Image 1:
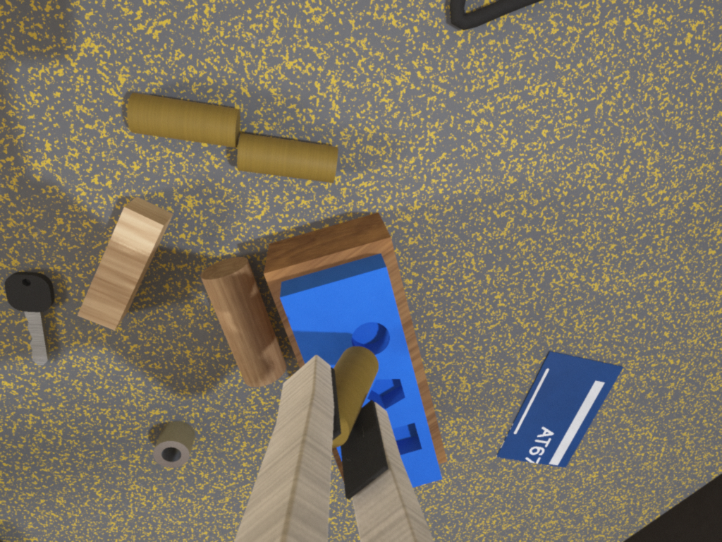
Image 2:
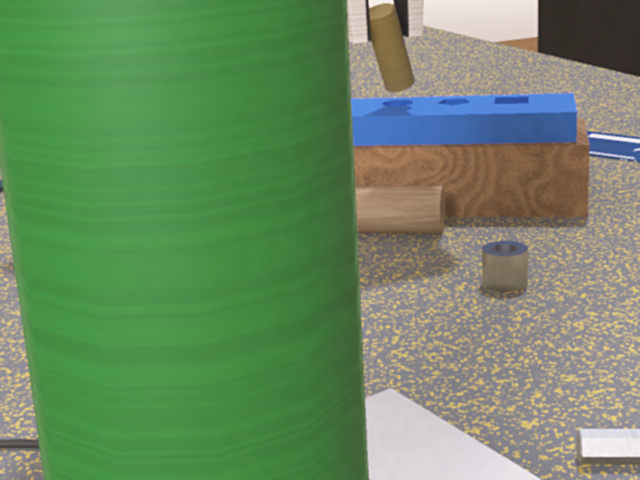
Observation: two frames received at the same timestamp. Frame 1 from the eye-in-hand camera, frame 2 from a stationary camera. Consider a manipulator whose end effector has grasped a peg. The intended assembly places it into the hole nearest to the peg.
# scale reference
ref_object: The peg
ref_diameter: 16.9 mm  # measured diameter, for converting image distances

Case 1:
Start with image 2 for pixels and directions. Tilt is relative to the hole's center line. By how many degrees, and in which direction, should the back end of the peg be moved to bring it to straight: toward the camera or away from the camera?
18.3°, away from the camera

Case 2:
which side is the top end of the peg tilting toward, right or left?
left

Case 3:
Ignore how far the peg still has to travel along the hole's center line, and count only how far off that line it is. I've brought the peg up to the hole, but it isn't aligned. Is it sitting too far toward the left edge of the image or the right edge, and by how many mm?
The right edge, 2 mm

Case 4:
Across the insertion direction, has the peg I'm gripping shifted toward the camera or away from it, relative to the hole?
It has shifted toward the camera.

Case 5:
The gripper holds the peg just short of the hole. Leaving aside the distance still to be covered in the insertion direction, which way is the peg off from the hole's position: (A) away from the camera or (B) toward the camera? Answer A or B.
B
